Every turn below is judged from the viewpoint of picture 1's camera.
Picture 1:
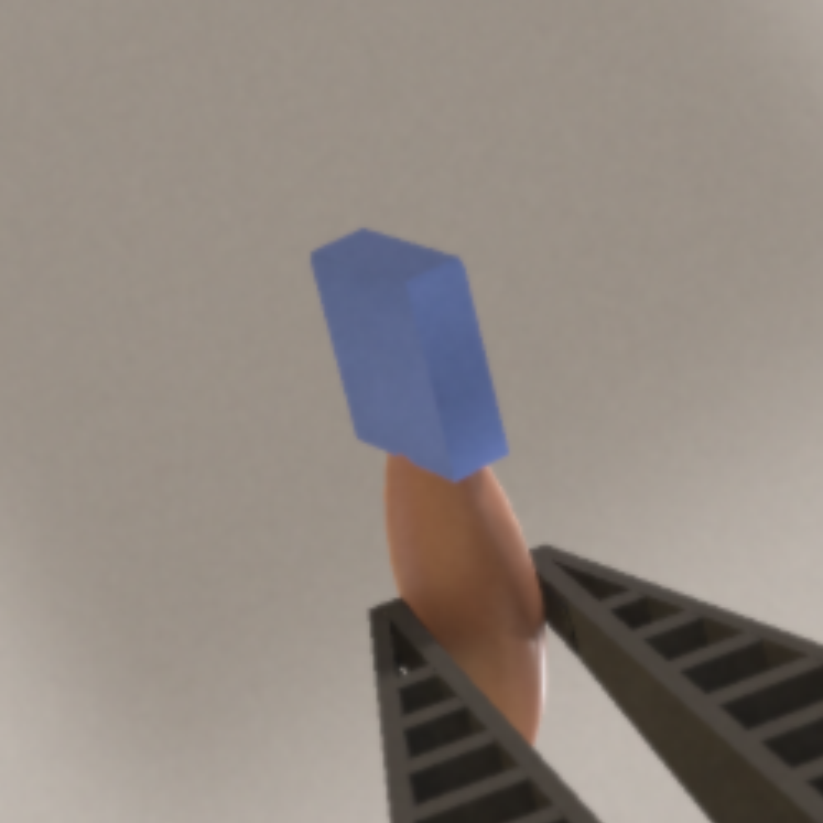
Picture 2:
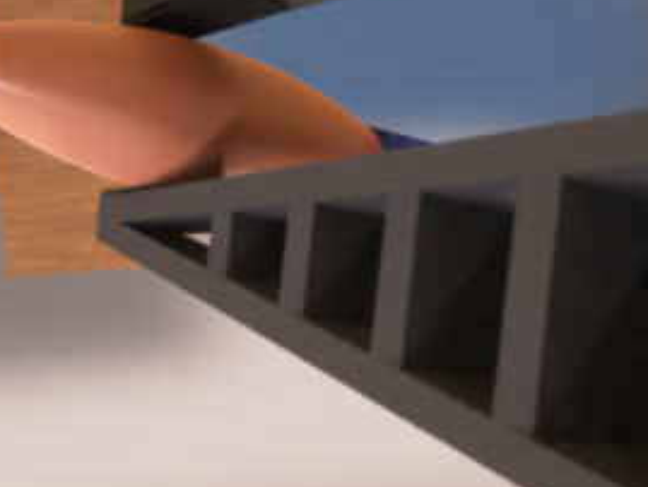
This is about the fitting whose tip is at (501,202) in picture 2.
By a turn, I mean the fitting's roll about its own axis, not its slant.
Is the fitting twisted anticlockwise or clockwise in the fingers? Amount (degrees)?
15.9° anticlockwise
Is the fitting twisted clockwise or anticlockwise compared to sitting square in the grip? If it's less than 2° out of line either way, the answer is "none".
Anticlockwise
